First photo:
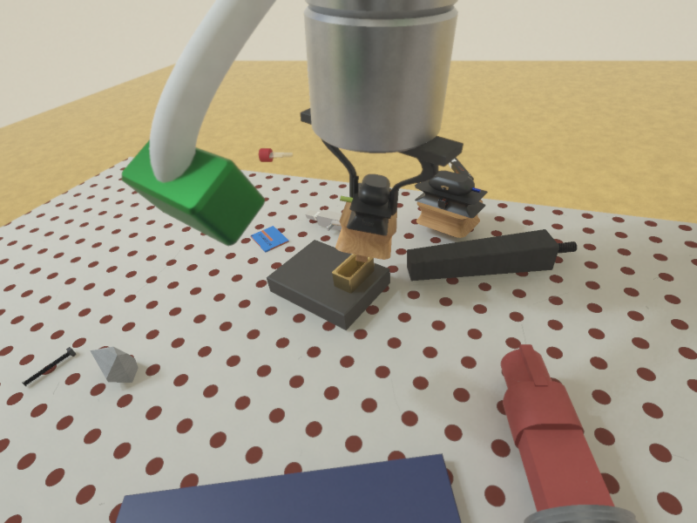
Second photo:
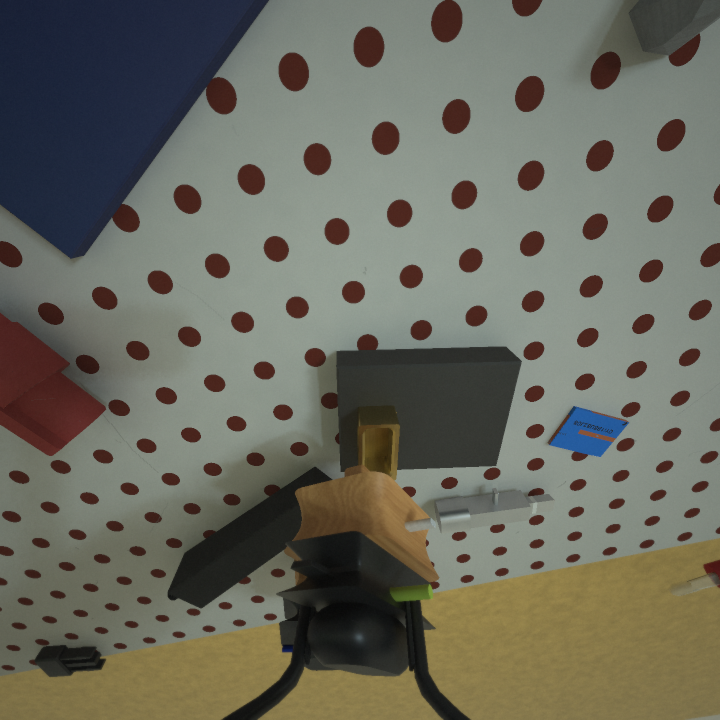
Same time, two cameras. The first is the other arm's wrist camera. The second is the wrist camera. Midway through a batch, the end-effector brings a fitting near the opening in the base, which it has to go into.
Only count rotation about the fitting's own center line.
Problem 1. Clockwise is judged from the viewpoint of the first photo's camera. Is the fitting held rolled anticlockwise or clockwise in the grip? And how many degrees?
30 deg anticlockwise
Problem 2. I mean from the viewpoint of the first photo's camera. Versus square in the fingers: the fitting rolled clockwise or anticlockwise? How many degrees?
30 deg anticlockwise
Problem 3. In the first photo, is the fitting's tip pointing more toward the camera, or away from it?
Away
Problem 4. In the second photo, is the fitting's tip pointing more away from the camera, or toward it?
Away
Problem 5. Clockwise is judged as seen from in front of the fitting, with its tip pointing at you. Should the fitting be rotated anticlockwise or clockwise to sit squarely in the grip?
Anticlockwise
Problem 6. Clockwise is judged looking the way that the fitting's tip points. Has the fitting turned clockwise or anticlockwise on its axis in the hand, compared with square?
Anticlockwise
